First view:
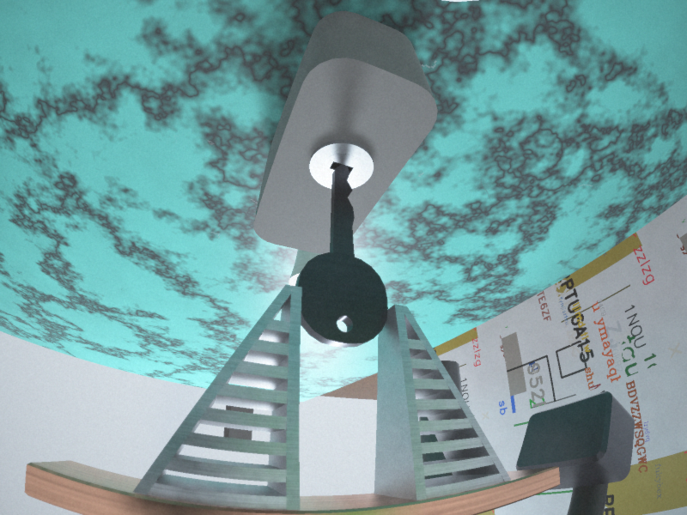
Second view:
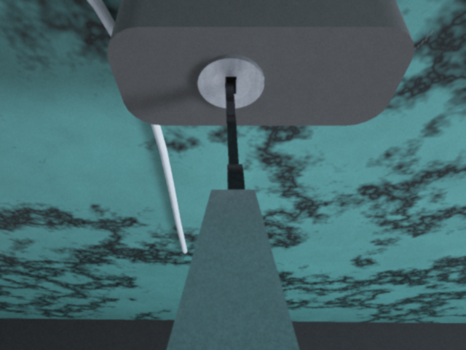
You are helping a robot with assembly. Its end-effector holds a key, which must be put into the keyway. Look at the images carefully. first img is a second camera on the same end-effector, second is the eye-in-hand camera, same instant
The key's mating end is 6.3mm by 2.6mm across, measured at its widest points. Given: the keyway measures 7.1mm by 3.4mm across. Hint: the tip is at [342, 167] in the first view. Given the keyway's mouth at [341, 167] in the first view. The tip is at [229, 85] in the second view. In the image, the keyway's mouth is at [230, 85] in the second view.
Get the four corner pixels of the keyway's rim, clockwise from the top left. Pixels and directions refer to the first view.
[333, 161], [353, 167], [349, 174], [329, 168]
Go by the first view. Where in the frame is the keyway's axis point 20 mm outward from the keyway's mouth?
[341, 215]
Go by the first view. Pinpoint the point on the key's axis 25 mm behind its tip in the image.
[342, 231]
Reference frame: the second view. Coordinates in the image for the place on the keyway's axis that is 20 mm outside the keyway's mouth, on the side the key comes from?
[230, 136]
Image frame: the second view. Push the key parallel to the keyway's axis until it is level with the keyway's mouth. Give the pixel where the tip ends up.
[229, 84]
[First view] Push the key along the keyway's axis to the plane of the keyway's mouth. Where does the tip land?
[342, 167]
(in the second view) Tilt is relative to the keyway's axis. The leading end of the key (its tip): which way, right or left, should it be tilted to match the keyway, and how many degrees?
Right, 2°
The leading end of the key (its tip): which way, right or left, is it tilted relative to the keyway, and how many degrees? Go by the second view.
Left, 2°
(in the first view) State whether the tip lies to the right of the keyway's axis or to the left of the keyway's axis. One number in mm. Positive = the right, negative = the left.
0.4
